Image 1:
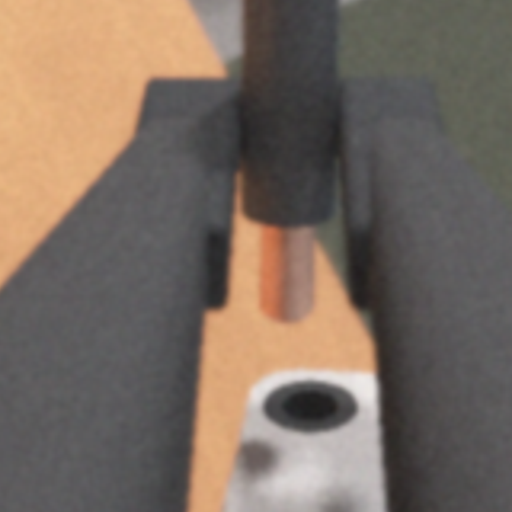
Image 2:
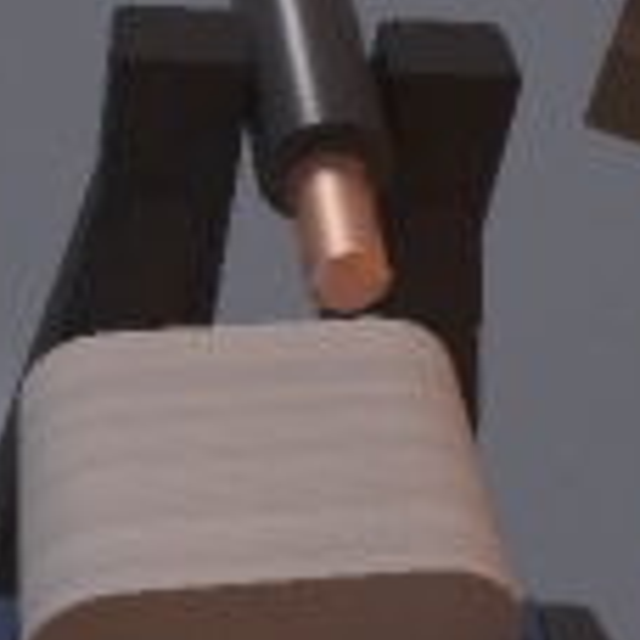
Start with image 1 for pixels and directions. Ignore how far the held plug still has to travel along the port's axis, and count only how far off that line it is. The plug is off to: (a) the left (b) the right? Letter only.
a

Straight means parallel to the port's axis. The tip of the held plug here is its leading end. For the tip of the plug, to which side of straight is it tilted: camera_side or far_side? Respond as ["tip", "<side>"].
["tip", "camera_side"]

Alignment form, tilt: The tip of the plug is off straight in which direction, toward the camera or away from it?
The tip is off straight by 5° toward the camera.

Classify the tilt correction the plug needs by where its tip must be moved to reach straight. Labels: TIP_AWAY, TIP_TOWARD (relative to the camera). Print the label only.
TIP_AWAY
